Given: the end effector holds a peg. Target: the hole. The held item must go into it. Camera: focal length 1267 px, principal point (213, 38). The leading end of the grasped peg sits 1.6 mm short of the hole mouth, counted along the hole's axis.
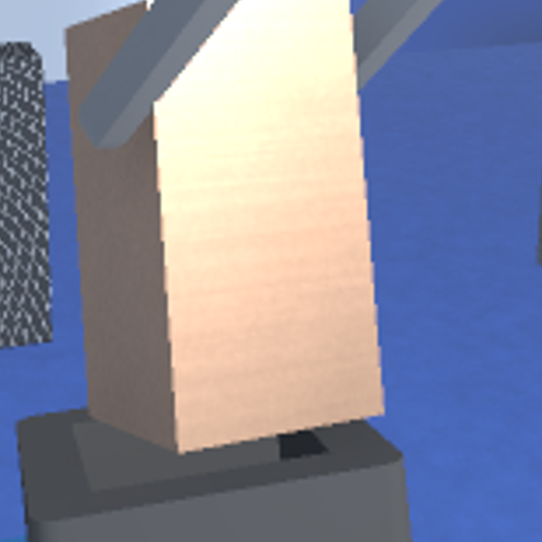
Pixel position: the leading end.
(231, 415)
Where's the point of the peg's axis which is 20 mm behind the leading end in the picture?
(217, 230)
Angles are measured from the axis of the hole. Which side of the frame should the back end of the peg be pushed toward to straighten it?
Left
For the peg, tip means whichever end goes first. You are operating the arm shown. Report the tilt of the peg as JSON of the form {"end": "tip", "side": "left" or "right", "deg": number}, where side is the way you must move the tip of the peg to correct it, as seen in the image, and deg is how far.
{"end": "tip", "side": "right", "deg": 2}
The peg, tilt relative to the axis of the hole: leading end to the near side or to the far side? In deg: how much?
5 deg to the near side
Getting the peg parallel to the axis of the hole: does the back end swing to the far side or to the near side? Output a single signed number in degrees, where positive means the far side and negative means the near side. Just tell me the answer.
-5
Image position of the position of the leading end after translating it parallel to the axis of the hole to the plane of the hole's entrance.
(232, 429)
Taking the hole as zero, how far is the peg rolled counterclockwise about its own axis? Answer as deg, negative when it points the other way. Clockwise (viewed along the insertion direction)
16
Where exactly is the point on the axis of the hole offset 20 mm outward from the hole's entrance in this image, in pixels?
(173, 253)
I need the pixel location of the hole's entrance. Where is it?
(192, 437)
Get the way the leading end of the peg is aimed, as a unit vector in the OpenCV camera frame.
[0.07, 0.99, -0.09]
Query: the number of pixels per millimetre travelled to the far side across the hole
2.8
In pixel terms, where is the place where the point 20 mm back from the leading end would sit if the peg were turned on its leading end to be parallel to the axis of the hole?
(212, 232)
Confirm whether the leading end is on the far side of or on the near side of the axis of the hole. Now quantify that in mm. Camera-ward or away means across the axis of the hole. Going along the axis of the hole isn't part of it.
1.2 mm to the far side
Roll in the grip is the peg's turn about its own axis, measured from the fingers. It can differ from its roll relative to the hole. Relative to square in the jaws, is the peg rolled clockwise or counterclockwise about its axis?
clockwise
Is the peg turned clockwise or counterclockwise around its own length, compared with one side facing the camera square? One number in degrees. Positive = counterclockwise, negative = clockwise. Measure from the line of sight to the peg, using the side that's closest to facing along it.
27
